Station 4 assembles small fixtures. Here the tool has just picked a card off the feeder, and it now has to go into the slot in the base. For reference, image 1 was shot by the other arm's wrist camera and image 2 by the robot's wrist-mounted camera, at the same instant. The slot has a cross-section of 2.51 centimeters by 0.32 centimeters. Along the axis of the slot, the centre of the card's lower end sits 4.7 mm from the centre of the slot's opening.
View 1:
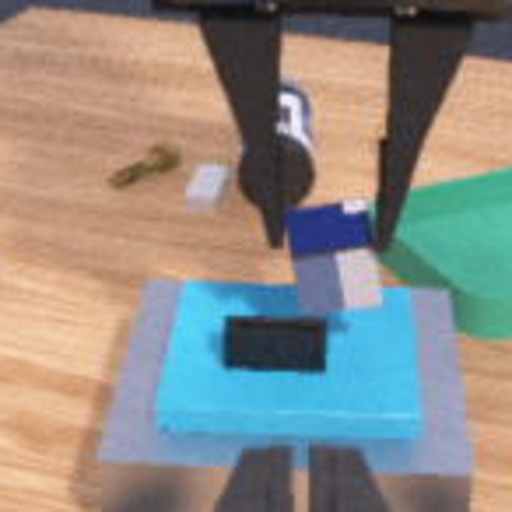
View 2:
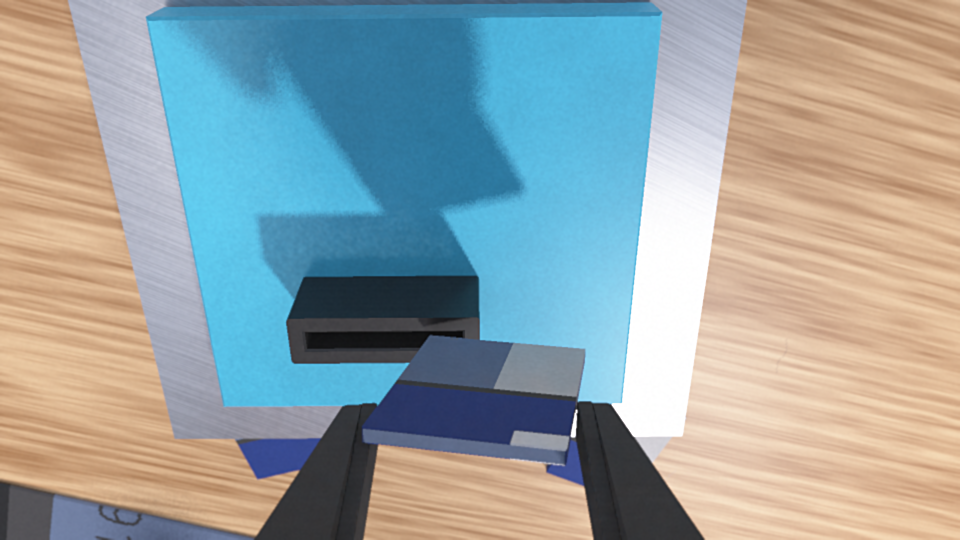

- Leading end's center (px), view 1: x=342, y=310
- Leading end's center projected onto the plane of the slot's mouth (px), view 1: x=341, y=323
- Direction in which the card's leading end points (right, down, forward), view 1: [0.18, 0.95, 0.27]
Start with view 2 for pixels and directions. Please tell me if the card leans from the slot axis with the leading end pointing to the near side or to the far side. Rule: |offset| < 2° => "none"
Far side
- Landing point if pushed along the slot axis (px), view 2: x=505, y=331
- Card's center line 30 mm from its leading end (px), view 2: x=465, y=438
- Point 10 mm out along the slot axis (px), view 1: x=276, y=295
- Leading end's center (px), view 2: x=506, y=348
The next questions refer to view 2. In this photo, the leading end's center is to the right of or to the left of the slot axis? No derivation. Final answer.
Right
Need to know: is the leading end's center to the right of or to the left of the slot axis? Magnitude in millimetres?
Right, 19.1 mm
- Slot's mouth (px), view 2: x=384, y=341
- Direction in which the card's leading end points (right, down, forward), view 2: [0.20, -0.26, 0.94]
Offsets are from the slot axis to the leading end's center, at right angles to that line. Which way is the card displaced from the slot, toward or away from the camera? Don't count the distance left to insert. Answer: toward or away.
toward
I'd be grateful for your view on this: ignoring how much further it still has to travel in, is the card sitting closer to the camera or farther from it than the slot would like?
closer
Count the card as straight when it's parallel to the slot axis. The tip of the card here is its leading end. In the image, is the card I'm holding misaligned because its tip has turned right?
Yes
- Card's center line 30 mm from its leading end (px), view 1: x=324, y=211
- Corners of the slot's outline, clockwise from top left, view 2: x=304, y=333, x=462, y=332, x=463, y=348, x=306, y=350
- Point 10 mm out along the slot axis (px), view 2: x=377, y=378
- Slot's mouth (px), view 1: x=275, y=324
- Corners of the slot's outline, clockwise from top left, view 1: x=233, y=320, x=318, y=323, x=318, y=329, x=232, y=326
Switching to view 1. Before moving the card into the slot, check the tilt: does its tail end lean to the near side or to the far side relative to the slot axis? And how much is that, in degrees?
Far side, 13°
